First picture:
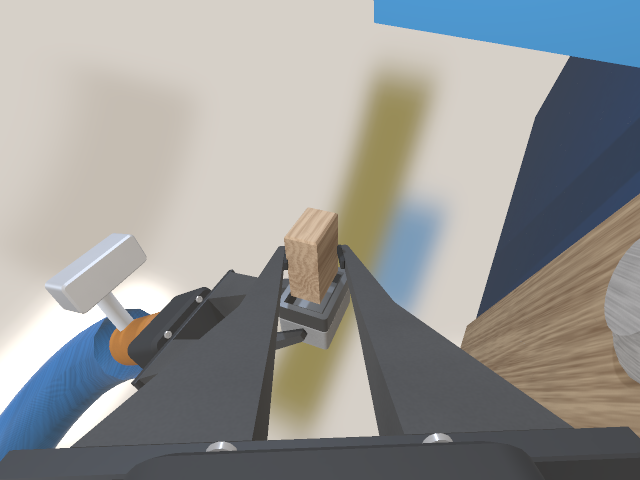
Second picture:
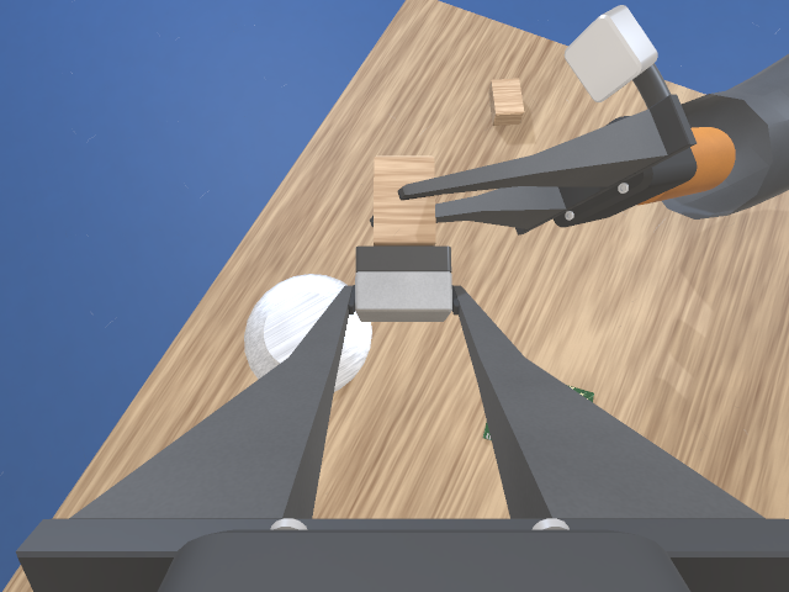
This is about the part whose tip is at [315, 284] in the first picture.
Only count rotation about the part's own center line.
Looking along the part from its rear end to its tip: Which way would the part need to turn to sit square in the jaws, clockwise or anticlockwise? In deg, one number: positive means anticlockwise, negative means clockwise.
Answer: +25.2
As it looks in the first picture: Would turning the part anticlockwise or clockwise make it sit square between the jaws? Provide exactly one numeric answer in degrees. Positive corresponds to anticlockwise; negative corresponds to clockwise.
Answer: +25.2
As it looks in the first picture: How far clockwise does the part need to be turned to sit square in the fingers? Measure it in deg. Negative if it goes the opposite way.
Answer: -25.2
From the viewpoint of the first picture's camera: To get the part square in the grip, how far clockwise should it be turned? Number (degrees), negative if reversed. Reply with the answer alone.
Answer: -25.2
